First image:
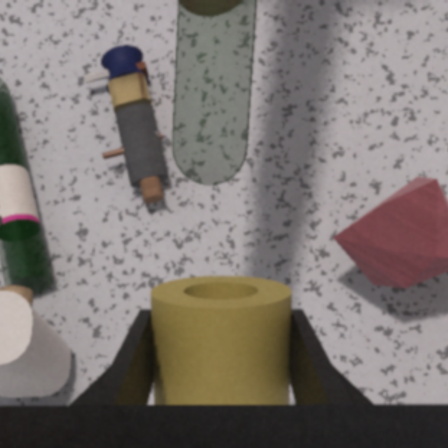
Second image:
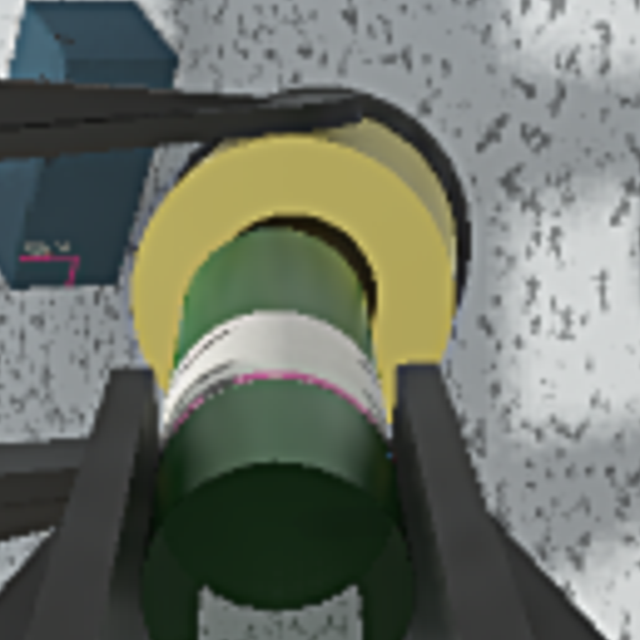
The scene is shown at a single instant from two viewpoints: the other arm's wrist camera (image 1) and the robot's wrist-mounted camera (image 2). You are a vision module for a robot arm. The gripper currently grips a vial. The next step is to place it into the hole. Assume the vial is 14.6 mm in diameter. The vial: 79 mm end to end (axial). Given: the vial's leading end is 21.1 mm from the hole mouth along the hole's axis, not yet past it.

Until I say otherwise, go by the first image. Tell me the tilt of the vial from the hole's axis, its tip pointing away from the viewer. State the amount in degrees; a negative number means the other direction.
-4
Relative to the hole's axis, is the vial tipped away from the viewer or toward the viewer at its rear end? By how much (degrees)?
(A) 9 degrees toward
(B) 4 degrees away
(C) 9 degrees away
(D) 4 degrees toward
B
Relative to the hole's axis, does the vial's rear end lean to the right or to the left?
Right
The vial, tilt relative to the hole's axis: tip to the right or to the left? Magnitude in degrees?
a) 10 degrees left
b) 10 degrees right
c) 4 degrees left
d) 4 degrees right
c
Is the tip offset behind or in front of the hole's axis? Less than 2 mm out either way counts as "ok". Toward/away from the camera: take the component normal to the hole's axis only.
ok
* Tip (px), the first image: (207, 184)
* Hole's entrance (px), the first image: (221, 290)
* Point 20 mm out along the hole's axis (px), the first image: (220, 190)
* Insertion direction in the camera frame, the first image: [0.01, 0.96, 0.30]
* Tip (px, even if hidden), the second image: (274, 303)
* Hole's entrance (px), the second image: (292, 298)
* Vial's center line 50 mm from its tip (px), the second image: (275, 456)
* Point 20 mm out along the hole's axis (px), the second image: (276, 331)
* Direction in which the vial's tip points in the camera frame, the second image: [0.01, -0.26, 0.97]
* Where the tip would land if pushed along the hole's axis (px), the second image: (290, 270)
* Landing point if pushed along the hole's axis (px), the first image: (208, 290)
